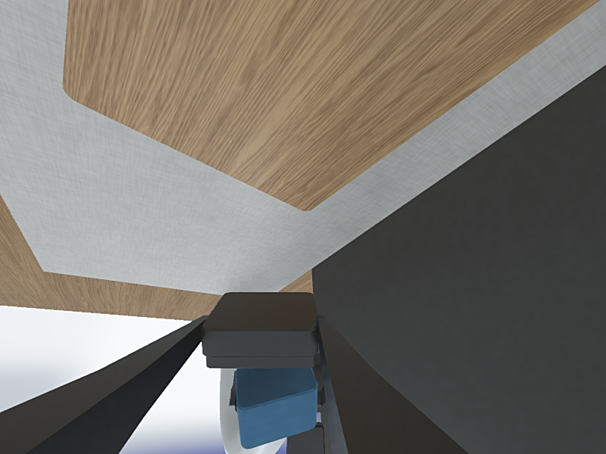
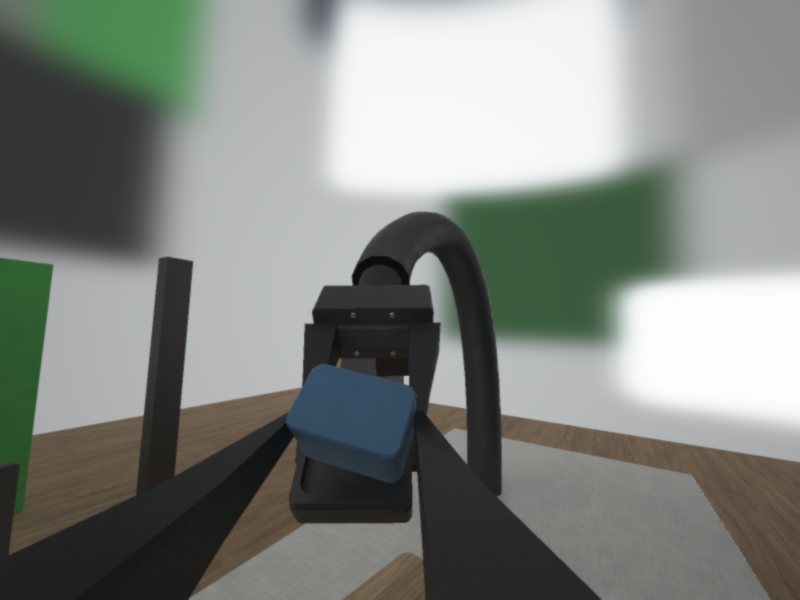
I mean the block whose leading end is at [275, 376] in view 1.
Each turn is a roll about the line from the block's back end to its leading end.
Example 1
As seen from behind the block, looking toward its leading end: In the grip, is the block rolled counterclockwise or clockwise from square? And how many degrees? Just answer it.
Clockwise, 16 degrees
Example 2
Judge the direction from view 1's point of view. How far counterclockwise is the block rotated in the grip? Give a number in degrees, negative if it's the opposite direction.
+16
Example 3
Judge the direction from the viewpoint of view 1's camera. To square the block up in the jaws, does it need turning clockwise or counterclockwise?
Clockwise
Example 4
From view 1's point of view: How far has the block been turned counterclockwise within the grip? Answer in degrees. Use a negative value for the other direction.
+16
